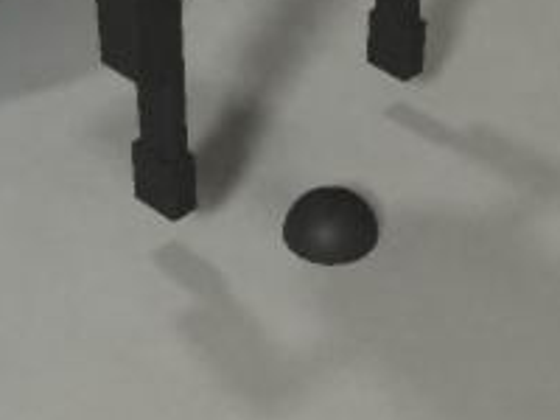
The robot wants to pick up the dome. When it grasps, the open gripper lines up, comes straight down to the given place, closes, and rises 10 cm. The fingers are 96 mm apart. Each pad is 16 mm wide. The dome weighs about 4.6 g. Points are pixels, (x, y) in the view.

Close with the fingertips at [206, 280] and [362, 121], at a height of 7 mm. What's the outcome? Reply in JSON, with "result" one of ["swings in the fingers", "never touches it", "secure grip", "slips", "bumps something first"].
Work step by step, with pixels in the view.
Way in: clear.
The fingers overlap it by 5 mm from their tips.
They meet a corner or a slope.
That's too steep for friction to hold.
Answer: {"result": "slips"}
